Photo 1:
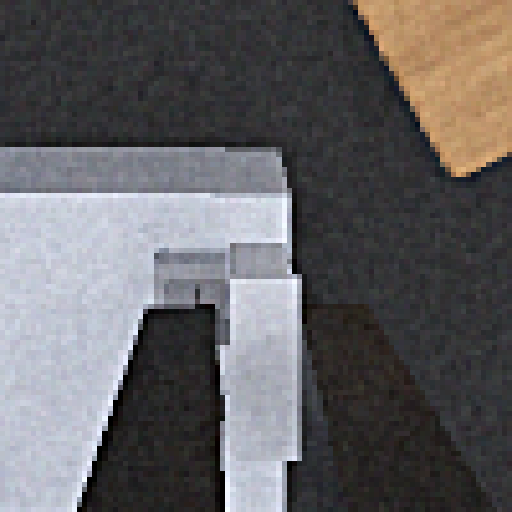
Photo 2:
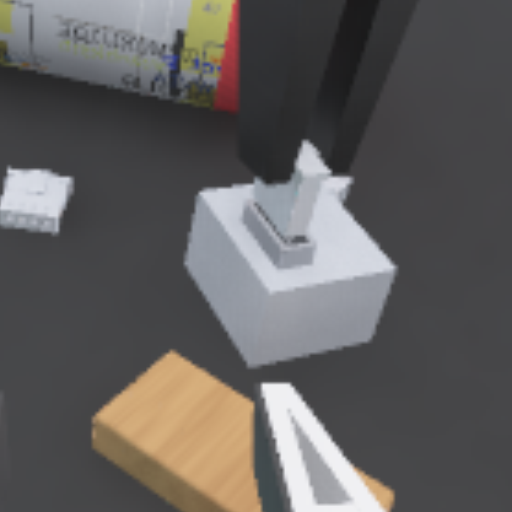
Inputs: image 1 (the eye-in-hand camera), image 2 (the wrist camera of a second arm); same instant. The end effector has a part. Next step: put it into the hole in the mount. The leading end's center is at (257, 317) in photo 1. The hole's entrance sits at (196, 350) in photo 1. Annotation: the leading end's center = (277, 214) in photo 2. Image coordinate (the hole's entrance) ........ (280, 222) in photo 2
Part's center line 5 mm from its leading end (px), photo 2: (283, 195)
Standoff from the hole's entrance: 8 mm
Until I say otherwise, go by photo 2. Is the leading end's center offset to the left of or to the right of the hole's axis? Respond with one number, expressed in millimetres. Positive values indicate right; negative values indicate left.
-1
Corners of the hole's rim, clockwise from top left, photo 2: (252, 202), (276, 199), (310, 242), (285, 246)
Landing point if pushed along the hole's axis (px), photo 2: (270, 243)
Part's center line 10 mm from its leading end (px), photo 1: (262, 347)
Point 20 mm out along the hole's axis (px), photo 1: (197, 425)
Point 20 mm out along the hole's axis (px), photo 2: (300, 145)
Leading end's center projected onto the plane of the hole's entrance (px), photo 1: (254, 293)
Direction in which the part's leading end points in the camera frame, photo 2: [-0.18, 0.77, 0.62]
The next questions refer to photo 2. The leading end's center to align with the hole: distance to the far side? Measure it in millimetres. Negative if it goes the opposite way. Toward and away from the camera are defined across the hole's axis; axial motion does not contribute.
8
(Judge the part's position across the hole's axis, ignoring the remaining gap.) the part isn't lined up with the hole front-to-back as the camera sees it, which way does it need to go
back, away from the camera
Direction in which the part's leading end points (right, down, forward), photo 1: [-0.04, -0.13, 0.99]
